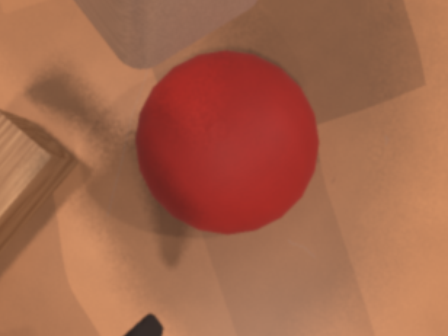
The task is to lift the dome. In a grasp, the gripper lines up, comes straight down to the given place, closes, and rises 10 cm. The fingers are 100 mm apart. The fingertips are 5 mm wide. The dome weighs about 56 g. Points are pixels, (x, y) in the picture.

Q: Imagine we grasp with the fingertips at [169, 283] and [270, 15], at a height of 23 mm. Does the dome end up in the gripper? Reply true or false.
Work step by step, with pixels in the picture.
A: Way in: clear.
The fingers overlap it by 12 mm from their tips.
They meet a corner or a slope.
That's too steep for friction to hold.
Answer: false
